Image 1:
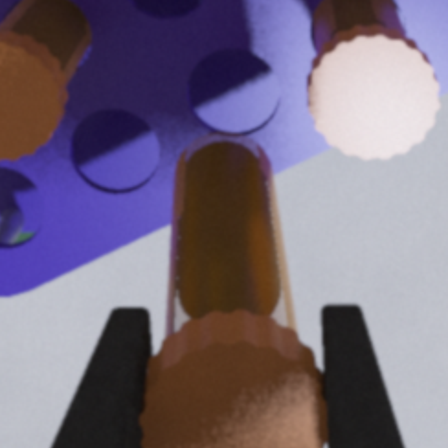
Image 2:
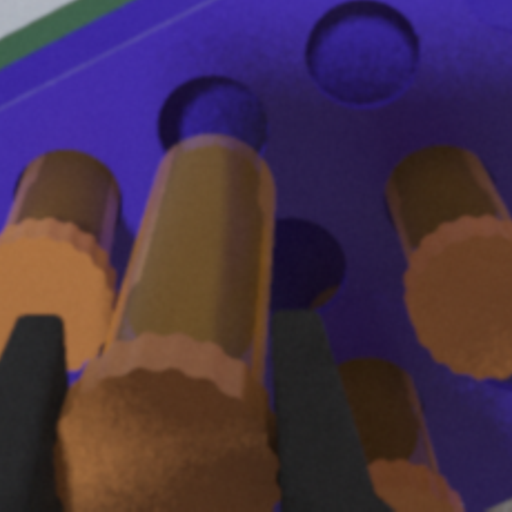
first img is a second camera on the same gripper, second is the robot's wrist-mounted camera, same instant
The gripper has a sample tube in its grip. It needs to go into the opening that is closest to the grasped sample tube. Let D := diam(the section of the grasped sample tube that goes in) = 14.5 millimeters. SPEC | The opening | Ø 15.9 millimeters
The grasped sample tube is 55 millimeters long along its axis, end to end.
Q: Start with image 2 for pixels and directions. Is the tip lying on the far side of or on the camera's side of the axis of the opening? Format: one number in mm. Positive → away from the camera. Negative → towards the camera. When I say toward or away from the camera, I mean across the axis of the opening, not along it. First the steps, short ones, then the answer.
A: Image 2: tip at (214, 188), opening at (212, 129)
Image 1: tip at (223, 175), opening at (233, 93)
Let g be the gap along the axis, d the offset away from image 2's camera, and s the offset to the right in image 2
s ≈ 0.2 mm
In image 2 it looks 7.0 mm out along the axis: 0.35 g + 0.94 d = 7.0
In image 1 it looks 11.9 mm out along the axis: 0.36 g - 0.92 d + 0.13 s = 11.9
Solving: g = 26.7 mm, d = -2.5 mm
So: -2.5
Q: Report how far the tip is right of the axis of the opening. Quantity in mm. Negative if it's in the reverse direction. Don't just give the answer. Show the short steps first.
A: Tip at (214, 188), opening at (212, 129)
Gap along the axis ≈ 26.7 mm
Pushed straight in, it lands at (213, 111)
Its miss has a component of 1.3 px right
Scale that way ≈ 7.09 px/mm
Offset = 1.3 / 7.09 = 0.2 mm
So: 0.2
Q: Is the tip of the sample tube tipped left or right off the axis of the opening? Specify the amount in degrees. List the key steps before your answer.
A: Tip at (214, 188)
50 mm back along its center line: (170, 438)
If it were straight, that would be at (217, 439)
The difference has a component of 47.2 px left
At about 12.3 px/mm, that's 47.2 / 12.3 = 3.8 mm
Its rear end leans asin(3.8 / 50) = 4° that way, so its tip points right
So: Right, 4°
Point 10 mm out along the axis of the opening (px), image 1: (230, 115)
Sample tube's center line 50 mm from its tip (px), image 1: (233, 395)
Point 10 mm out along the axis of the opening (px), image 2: (213, 156)
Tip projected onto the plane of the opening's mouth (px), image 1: (232, 107)
